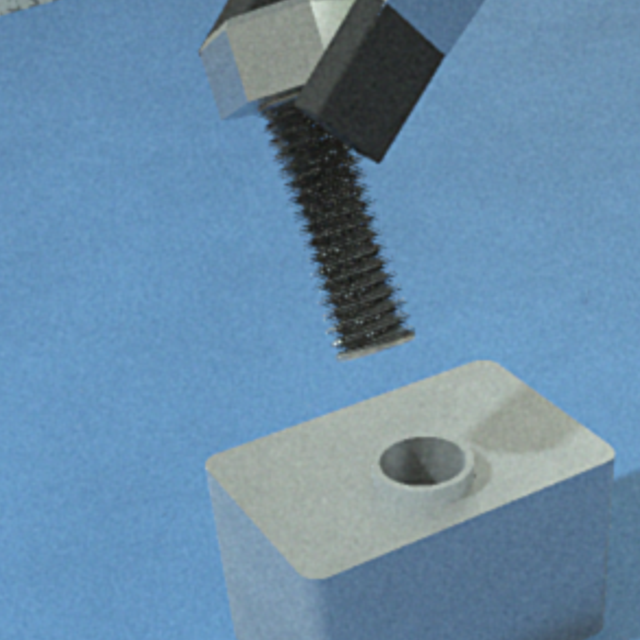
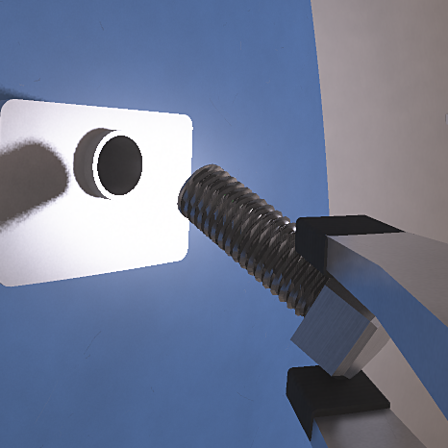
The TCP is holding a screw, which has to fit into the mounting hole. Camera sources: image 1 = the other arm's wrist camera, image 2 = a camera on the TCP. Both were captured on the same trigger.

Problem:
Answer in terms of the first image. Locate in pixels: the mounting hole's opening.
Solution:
(422, 460)
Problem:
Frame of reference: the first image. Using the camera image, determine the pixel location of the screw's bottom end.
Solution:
(376, 349)
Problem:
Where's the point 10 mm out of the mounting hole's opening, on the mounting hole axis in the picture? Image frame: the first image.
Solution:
(421, 425)
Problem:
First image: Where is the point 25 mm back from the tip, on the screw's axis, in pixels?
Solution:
(343, 240)
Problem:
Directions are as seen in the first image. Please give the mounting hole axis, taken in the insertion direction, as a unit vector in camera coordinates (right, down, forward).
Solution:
[0.05, 0.78, 0.63]
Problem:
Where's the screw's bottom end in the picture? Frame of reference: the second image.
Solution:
(199, 189)
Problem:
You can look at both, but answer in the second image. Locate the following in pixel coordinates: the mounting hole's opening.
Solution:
(120, 165)
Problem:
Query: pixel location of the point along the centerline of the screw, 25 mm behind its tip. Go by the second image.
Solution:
(254, 234)
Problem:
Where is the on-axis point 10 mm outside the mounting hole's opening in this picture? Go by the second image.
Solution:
(140, 167)
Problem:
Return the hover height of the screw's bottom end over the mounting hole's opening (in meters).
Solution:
0.0299
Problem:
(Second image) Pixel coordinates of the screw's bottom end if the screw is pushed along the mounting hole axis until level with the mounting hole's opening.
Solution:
(135, 182)
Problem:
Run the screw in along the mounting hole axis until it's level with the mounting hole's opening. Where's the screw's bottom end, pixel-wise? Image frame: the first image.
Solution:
(384, 459)
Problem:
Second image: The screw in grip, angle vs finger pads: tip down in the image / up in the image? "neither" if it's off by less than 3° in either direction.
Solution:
up
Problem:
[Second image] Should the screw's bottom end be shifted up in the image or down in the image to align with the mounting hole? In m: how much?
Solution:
0.0054 m up
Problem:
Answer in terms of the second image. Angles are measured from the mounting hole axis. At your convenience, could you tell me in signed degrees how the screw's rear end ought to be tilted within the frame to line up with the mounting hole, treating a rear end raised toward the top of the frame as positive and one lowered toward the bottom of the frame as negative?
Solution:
+28°
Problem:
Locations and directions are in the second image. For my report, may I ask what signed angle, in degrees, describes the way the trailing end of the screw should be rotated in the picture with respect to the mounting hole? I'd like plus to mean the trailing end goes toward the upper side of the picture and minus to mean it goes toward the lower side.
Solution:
+28°
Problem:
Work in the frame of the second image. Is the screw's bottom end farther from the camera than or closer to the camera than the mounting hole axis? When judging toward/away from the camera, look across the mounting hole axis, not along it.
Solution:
farther
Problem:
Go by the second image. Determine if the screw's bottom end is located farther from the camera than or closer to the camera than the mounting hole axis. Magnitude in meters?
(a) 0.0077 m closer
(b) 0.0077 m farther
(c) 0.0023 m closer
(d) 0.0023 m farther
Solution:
b
